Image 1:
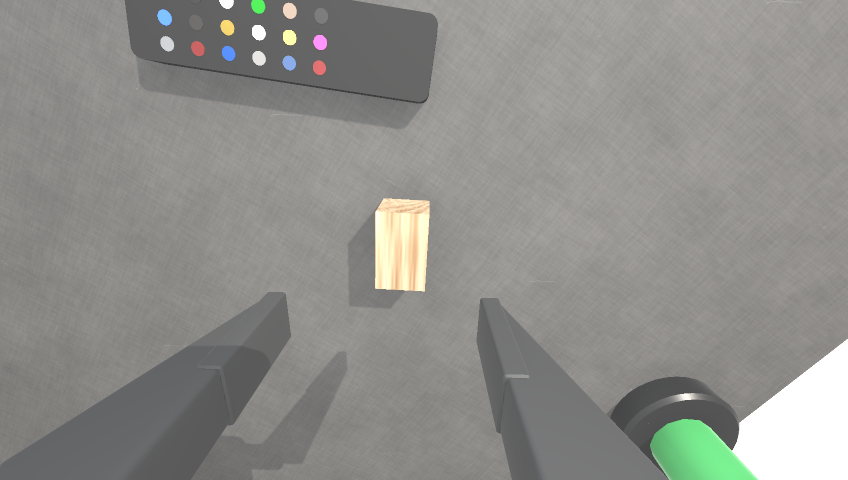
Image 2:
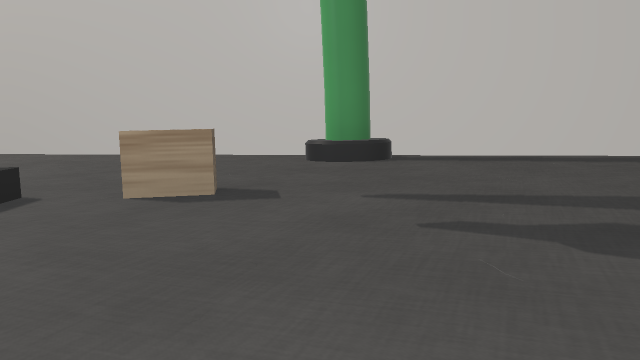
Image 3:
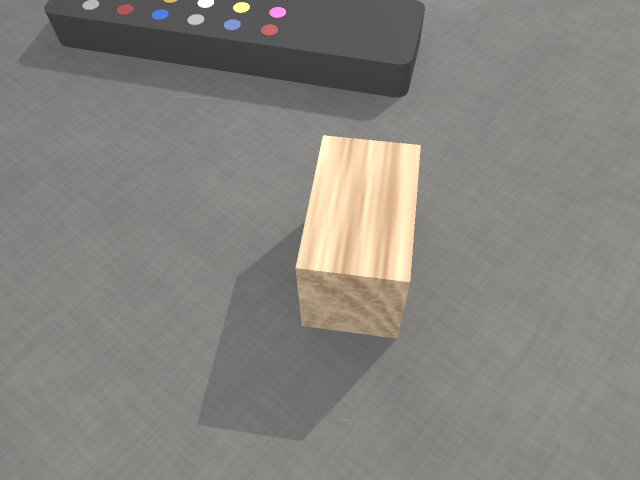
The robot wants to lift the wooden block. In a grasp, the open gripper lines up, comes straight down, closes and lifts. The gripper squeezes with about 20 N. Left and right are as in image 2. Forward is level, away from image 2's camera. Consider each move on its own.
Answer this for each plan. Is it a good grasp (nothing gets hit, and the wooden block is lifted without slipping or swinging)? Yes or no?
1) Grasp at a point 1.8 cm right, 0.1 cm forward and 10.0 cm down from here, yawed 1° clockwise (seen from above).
Yes
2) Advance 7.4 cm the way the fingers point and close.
No
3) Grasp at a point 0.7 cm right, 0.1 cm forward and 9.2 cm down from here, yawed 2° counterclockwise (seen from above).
Yes
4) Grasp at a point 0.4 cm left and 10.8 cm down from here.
Yes
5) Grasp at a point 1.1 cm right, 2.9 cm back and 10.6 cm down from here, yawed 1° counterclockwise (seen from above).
No
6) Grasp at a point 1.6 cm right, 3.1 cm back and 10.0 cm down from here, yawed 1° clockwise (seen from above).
No
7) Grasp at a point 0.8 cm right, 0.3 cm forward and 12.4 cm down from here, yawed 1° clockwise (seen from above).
No
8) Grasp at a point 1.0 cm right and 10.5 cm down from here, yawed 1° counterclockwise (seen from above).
Yes
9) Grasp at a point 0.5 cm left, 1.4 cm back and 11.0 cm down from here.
Yes
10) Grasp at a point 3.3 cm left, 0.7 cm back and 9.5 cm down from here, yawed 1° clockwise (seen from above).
No
